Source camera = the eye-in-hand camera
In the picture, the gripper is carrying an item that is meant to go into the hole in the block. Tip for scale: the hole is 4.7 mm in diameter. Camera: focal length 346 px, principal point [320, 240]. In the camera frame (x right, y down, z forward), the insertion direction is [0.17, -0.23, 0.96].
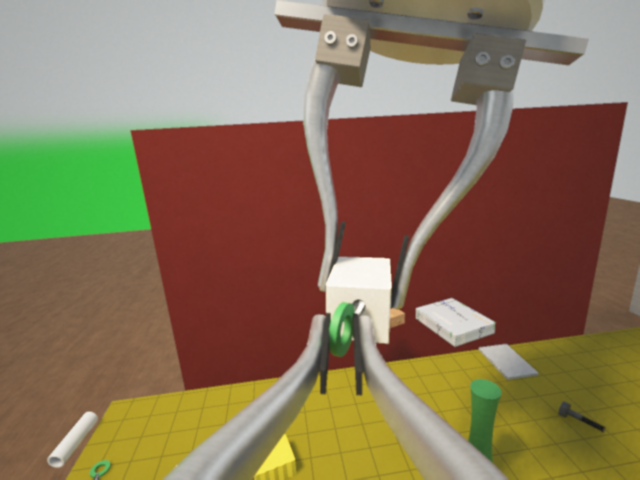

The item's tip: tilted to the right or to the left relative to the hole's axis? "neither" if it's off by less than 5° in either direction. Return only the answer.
Right
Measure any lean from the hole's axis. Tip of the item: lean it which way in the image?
Left
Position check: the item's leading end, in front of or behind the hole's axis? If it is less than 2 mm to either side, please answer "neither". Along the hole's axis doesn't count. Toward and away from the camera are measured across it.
neither
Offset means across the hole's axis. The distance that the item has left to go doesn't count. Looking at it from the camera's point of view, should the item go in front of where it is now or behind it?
behind
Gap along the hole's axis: 1.6 mm
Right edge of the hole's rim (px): [365, 306]
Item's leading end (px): [360, 306]
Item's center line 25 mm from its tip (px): [332, 341]
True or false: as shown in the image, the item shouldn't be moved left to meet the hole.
False
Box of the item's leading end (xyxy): [355, 300, 366, 311]
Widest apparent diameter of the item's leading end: 12 px
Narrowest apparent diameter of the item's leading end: 10 px
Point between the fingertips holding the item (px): [342, 322]
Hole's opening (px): [358, 305]
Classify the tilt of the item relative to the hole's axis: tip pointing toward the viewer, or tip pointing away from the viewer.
Toward
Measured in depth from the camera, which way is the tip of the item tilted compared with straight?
Toward the camera
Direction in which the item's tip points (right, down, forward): [0.43, -0.23, 0.87]
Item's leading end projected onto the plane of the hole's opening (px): [361, 304]
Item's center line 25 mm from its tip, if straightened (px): [355, 343]
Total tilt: 15.3°
